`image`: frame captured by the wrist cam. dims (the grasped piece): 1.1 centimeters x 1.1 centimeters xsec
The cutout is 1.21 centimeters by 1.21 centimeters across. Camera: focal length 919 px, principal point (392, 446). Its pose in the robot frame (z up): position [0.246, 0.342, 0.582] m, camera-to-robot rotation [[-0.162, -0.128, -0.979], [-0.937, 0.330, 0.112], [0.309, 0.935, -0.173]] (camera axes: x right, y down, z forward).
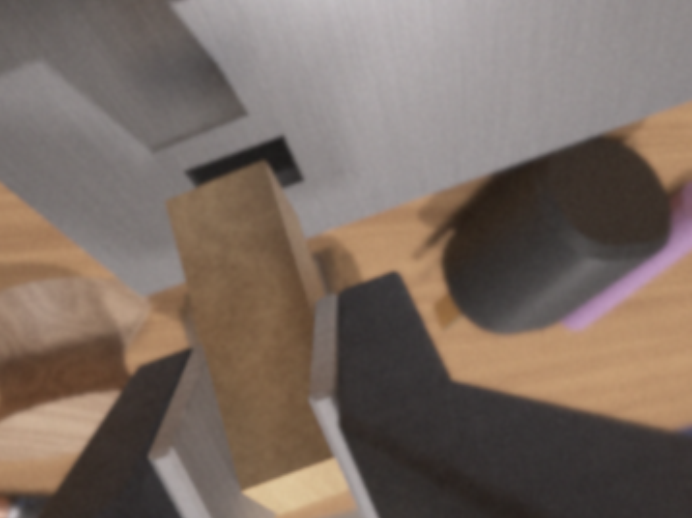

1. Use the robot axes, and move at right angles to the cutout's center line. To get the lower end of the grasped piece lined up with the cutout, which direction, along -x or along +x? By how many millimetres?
-x, 10.3 mm

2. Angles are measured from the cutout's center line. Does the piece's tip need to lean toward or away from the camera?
It needs to lean toward the camera.

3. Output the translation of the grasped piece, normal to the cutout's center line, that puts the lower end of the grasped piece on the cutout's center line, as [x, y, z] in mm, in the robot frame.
[-10.3, -0.6, 0.0]

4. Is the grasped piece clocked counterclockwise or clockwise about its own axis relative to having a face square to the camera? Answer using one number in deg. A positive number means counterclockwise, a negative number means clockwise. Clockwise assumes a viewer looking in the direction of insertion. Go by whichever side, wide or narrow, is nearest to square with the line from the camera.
+12.0

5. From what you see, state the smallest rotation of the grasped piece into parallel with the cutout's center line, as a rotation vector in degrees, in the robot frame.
[-1, -8, 0]

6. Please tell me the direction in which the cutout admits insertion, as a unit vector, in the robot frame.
[0.00, 0.00, -1.00]

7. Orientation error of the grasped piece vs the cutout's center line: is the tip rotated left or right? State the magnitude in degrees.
right, 0.9°

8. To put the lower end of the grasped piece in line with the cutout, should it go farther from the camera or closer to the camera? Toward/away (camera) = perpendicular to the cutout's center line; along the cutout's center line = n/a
farther

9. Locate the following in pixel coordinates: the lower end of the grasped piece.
(234, 208)

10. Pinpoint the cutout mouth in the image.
(247, 176)

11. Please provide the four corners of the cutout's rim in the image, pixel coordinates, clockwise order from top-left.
(182, 171), (283, 134), (305, 180), (214, 213)

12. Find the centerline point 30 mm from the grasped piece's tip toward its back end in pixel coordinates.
(309, 466)

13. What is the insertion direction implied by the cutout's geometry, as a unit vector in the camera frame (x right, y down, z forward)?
[-0.31, -0.94, 0.17]

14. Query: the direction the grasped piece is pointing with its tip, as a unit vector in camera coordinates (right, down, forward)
[-0.29, -0.90, 0.31]

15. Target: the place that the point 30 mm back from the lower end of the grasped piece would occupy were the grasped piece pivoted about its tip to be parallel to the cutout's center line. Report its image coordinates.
(317, 474)

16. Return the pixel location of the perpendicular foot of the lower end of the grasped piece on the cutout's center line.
(267, 240)
